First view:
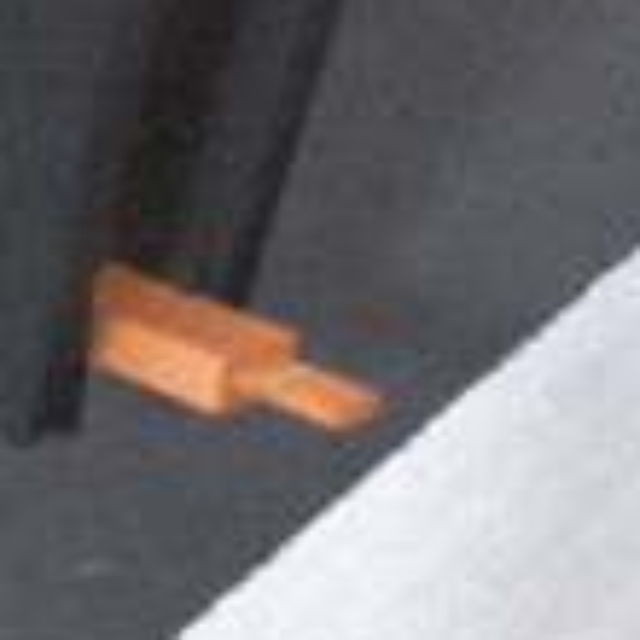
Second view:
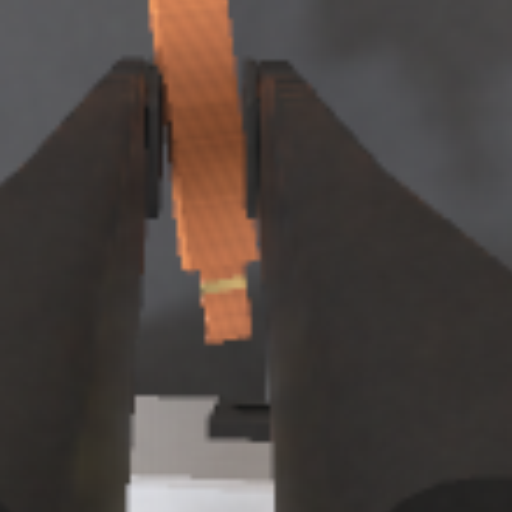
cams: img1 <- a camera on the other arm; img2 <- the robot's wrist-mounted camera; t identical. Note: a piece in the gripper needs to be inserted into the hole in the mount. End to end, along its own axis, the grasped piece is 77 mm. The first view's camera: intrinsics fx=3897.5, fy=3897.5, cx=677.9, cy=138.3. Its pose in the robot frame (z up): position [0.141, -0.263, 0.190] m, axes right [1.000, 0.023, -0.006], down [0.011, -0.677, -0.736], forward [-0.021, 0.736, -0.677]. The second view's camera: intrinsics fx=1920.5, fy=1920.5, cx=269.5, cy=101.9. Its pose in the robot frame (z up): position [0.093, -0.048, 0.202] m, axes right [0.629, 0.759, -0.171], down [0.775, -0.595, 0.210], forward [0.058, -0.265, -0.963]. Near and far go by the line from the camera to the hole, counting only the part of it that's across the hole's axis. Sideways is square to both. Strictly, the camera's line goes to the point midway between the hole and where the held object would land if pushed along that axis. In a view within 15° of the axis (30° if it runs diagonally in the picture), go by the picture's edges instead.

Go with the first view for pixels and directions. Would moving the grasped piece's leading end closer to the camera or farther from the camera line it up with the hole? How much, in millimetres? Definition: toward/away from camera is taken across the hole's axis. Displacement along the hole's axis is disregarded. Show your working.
The first view: tip at (358, 412), hole at (488, 489)
The second view: tip at (229, 338), hole at (255, 408)
Let g be the gap along the axis, d the offset away from the first view's camera, and s the offset downward in the first view
s ≈ 0.2 mm
In the first view it looks 8.5 mm out along the axis: 0.88 g - 0.47 d = 8.5
In the second view it looks 6.6 mm out along the axis: 0.93 g + 0.26 d + 0.25 s = 6.6
Solving: g = 7.9 mm, d = -3.2 mm
Answer: 3.2 mm farther

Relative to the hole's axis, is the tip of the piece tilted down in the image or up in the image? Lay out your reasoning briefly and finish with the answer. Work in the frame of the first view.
Tip at (358, 412)
10 mm back along its center line: (219, 358)
If it were straight, that would be at (230, 332)
The difference has a component of 27.1 px down in the image
At about 17.57 px/mm, that's 27.1 / 17.57 = 1.5 mm
Its back end leans asin(1.5 / 10) = 9° that way, so its tip points up in the image
Answer: Up

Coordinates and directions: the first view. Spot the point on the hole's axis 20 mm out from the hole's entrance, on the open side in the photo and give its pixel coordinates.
(231, 328)

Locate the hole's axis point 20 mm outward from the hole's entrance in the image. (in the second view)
(249, 209)

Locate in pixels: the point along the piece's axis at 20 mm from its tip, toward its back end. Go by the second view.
(203, 131)

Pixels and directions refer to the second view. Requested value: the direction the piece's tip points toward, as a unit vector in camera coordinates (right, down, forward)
[0.12, 0.99, 0.08]

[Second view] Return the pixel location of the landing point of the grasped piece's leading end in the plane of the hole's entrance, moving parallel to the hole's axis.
(231, 416)

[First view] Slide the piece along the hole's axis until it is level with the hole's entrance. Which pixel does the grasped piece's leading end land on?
(464, 478)
